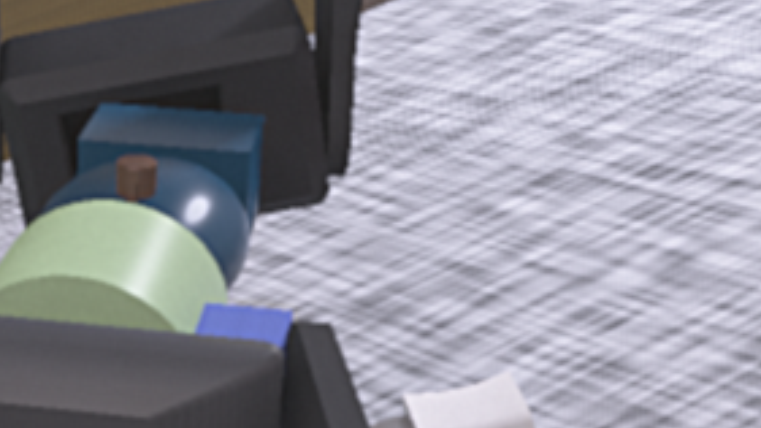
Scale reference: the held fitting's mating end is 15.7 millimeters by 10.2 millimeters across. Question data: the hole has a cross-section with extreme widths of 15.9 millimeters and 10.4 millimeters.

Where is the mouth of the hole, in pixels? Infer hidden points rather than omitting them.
(148, 151)
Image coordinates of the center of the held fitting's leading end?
(181, 157)
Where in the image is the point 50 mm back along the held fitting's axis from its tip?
(82, 362)
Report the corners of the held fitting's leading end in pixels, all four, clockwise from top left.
(107, 104), (260, 115), (254, 210), (104, 198)
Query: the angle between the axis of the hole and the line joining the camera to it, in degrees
21°
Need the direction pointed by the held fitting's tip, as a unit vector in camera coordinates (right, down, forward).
[0.22, -0.41, 0.88]
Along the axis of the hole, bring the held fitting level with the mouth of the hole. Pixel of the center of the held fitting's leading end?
(175, 131)
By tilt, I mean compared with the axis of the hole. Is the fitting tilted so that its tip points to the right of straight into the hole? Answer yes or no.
yes
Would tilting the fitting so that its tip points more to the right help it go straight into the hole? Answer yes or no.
no
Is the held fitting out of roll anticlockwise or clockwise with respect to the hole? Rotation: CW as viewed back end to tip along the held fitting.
clockwise
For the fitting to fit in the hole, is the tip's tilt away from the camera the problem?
Yes
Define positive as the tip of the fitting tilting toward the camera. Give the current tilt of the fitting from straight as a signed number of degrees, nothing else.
-5
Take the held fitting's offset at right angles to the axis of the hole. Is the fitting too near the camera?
Yes
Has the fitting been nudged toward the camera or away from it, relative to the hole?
Toward it
